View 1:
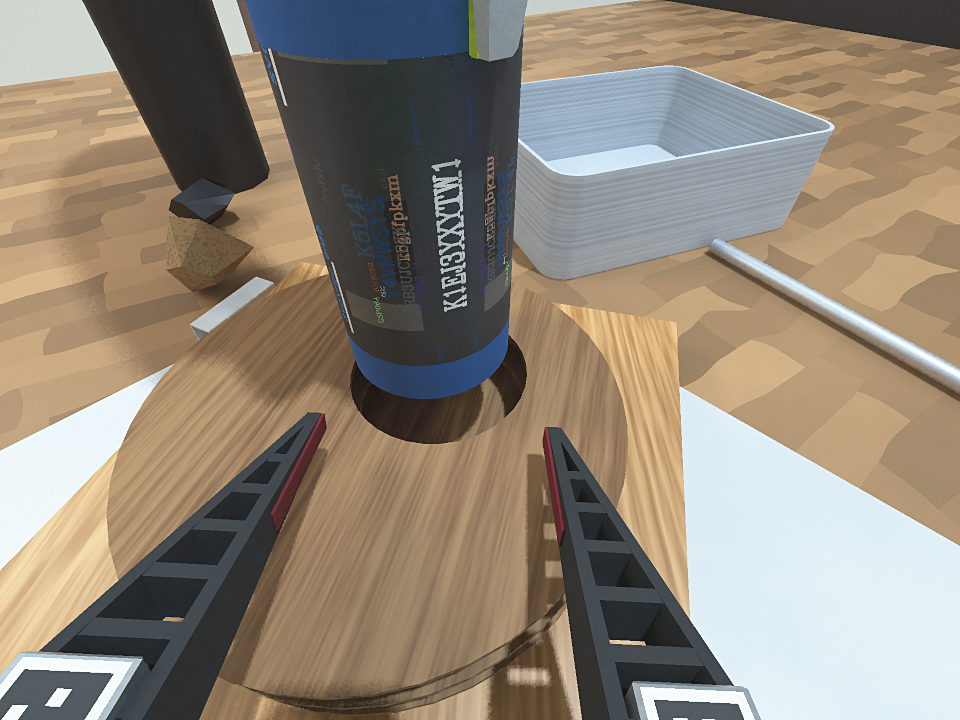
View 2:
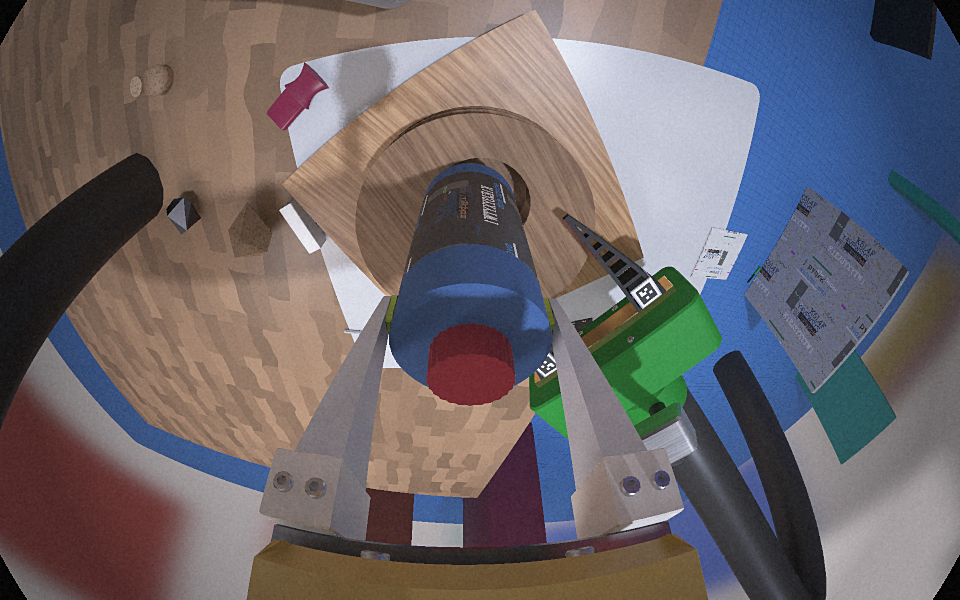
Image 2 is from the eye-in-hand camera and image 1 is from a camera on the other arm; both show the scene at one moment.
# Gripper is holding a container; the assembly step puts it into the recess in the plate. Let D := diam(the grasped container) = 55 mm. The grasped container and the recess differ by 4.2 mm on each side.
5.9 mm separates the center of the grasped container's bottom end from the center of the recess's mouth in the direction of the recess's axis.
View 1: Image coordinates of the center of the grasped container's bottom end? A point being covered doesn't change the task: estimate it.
(432, 343)

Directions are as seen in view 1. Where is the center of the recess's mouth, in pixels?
(439, 369)

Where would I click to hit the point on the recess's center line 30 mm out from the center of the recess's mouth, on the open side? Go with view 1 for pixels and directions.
(431, 304)

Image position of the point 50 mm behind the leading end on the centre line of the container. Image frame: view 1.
(416, 215)

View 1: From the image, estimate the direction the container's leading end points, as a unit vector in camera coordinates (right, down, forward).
[0.01, 0.69, 0.72]

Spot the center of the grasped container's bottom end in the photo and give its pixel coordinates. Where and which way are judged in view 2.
(469, 204)

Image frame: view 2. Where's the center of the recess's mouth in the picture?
(480, 205)

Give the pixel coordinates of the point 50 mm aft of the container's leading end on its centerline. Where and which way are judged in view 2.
(469, 247)

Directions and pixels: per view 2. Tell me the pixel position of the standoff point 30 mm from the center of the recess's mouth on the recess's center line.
(482, 227)

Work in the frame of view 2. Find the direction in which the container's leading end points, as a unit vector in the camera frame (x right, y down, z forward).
[-0.03, -0.65, 0.76]

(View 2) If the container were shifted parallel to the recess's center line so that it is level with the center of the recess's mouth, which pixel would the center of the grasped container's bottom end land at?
(469, 201)

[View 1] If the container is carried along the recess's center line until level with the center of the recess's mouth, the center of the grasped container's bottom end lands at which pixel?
(433, 354)

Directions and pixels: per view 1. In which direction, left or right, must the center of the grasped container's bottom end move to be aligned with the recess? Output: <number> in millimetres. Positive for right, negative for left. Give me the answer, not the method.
1

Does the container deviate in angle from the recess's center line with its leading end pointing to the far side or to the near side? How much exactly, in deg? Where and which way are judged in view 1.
0°

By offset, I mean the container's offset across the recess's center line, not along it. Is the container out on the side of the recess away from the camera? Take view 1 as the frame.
Yes

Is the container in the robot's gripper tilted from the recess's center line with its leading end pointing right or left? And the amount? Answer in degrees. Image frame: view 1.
0°

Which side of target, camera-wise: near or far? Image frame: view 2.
Near.

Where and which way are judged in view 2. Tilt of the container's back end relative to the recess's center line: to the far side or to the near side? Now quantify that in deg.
0°

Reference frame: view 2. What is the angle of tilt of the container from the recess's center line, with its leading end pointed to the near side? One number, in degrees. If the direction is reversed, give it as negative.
0
